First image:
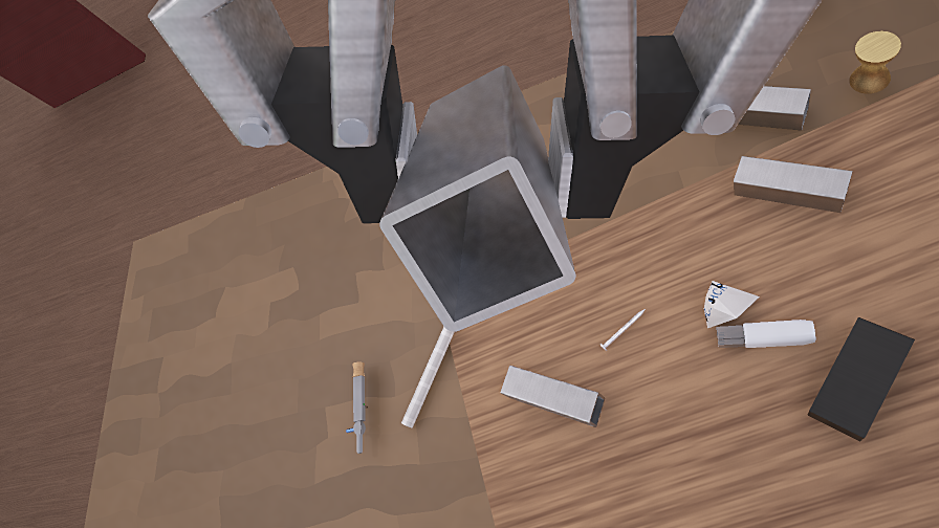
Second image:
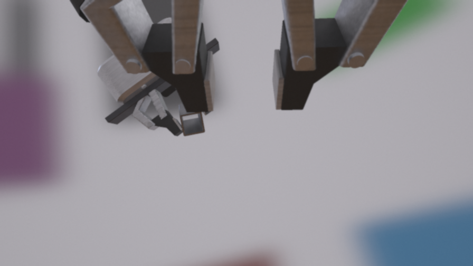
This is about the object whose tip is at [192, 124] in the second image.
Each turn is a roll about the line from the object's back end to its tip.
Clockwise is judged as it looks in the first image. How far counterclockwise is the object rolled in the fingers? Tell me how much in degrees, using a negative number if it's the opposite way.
26

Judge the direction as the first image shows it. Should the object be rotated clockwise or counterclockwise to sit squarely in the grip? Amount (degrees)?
Clockwise, 26°
